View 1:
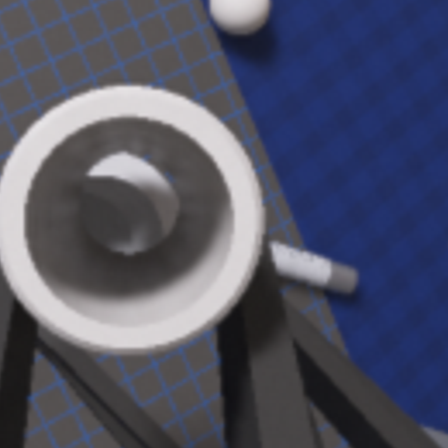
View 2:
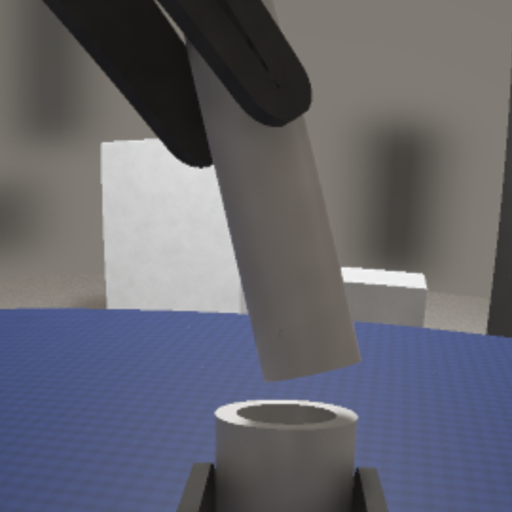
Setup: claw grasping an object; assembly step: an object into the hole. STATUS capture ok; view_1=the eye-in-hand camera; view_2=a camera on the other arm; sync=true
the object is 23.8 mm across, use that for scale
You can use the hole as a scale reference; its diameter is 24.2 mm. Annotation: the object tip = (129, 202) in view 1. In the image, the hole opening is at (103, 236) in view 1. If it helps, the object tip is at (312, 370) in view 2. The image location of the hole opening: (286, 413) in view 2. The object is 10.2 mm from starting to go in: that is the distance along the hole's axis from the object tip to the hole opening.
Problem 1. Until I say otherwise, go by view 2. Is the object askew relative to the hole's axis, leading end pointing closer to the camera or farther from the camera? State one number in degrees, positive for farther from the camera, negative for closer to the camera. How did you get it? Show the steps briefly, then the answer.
If it were straight, the object would be seen about 82° from end-on
It's seen about 86° from end-on
Its tail end leans 86 - 82 = 4° farther from the camera, so its leading end points closer to the camera
Final answer: -4

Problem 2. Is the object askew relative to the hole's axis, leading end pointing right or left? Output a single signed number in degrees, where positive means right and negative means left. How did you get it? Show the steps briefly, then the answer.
Leading end at (312, 370)
50 mm back along its center line: (266, 170)
If it were straight, that would be at (320, 162)
The difference has a component of 54.0 px left
At about 4.28 px/mm, that's 54.0 / 4.28 = 12.6 mm
Its tail end leans asin(12.6 / 50) = 15° that way, so its leading end points right
Final answer: 15

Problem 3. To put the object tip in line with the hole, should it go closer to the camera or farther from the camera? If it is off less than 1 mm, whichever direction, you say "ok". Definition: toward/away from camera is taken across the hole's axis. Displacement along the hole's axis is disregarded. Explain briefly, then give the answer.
View 2: leading end at (312, 370), hole at (286, 413)
View 1: leading end at (129, 202), hole at (103, 236)
Let g be the gap along the axis, d the offset away from view 2's camera, and s the offset to the right in view 2
s ≈ 5.9 mm
In view 2 it looks 10.3 mm out along the axis: 0.98 g + 0.21 d = 10.3
In view 1 it looks -3.9 mm across the axis (down is positive): -0.93 d - 0.37 s = -3.9
Solving: g = 10.1 mm, d = 1.8 mm
Final answer: Closer
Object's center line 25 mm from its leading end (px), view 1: (129, 205)
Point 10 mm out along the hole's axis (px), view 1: (114, 232)
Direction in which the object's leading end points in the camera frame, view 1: [0.01, -0.05, 1.00]
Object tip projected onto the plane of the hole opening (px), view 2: (310, 412)
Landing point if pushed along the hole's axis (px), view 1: (117, 208)
